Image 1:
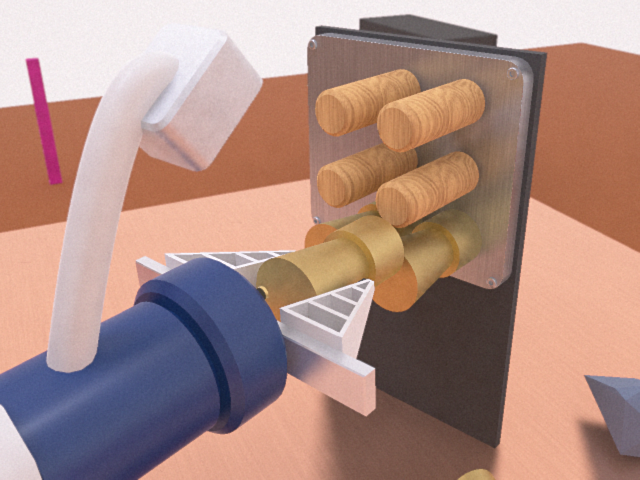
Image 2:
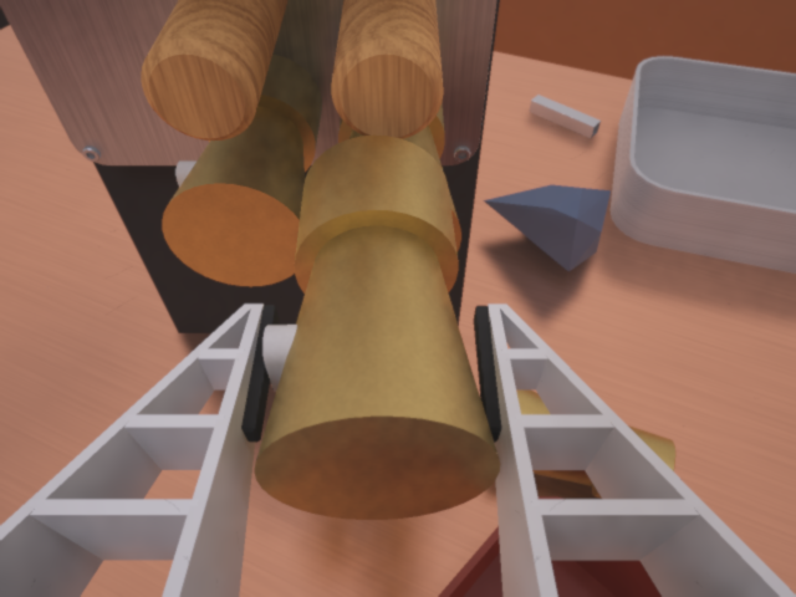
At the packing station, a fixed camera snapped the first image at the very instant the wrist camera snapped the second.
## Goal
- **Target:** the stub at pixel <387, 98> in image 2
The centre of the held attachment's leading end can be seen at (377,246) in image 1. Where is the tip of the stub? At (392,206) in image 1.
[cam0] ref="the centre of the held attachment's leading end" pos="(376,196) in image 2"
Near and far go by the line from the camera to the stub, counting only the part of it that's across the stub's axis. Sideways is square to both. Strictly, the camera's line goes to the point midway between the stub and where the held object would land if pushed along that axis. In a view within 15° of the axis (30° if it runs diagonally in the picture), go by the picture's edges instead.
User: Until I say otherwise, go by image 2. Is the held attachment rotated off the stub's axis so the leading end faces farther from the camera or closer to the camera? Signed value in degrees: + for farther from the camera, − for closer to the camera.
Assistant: 1
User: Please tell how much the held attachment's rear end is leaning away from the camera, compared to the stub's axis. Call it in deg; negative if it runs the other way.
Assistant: -1
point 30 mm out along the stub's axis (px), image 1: (350,227)
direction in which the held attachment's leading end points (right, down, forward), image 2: [-0.03, -0.76, 0.65]
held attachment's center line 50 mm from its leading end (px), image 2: (377,401)
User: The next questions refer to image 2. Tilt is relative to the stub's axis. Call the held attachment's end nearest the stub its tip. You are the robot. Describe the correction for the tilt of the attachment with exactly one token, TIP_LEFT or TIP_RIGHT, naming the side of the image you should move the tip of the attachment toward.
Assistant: TIP_RIGHT
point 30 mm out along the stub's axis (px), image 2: (384,198)
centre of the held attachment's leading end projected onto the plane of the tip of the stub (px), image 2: (377,174)
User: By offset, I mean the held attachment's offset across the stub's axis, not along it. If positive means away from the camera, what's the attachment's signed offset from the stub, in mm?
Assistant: +18.6 mm
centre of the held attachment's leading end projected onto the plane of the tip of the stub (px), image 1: (386,241)
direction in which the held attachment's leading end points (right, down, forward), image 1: [0.64, -0.33, 0.70]
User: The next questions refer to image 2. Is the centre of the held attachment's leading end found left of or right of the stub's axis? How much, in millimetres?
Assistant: left, 1.5 mm
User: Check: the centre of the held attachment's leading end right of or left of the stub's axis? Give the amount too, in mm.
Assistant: left, 1.5 mm
